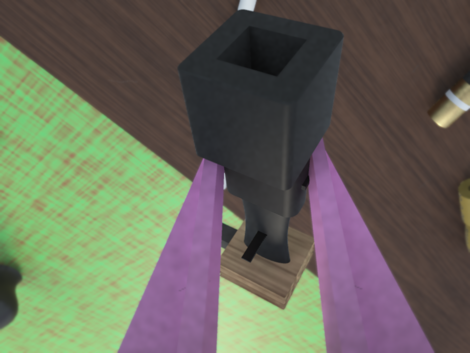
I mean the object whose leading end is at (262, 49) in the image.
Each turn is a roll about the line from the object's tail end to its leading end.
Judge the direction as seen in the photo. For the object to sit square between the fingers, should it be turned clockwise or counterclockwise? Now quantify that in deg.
counterclockwise, 29°
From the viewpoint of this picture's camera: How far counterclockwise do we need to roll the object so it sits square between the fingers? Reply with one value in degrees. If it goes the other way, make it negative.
29
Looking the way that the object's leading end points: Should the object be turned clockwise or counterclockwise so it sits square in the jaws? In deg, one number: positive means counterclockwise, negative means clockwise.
-29
